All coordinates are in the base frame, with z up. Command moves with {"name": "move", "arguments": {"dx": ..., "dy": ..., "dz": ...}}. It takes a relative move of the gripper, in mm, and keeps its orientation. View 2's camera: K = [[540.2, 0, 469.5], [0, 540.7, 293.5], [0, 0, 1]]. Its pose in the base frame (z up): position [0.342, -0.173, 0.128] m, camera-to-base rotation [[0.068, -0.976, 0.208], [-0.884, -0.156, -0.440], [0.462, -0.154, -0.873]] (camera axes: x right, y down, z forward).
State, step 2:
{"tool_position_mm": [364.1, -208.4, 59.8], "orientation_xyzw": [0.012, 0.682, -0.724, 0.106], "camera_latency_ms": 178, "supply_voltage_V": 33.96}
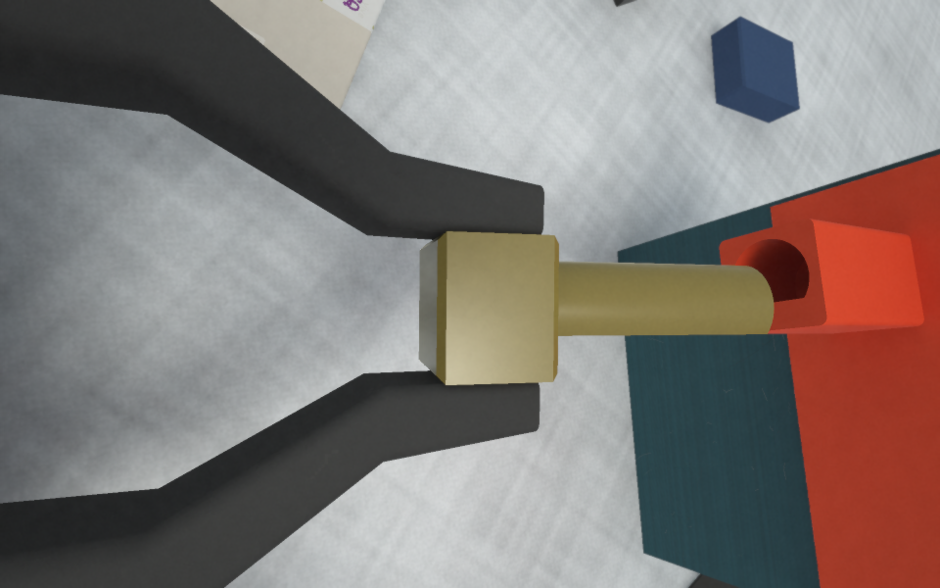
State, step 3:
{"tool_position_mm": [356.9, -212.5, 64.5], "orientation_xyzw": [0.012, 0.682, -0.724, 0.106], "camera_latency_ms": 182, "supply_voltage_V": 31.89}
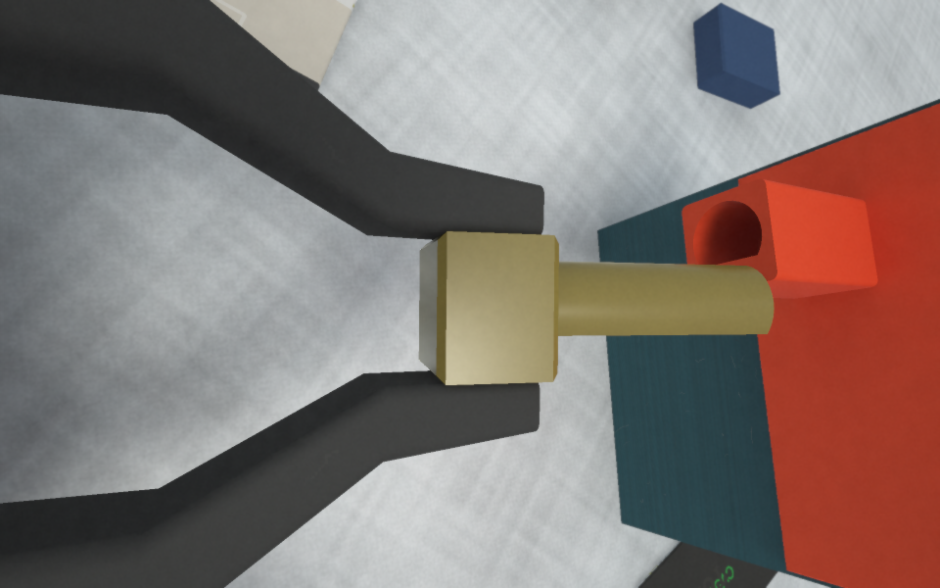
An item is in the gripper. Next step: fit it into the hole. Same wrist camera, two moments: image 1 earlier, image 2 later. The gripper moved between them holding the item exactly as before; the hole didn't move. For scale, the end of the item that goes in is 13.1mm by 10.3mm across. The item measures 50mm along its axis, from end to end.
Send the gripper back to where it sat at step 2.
{"name": "move", "arguments": {"dx": 7.2, "dy": 4.1, "dz": -4.7}}

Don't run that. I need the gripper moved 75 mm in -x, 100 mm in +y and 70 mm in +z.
{"name": "move", "arguments": {"dx": -75.0, "dy": 100.0, "dz": 70.0}}
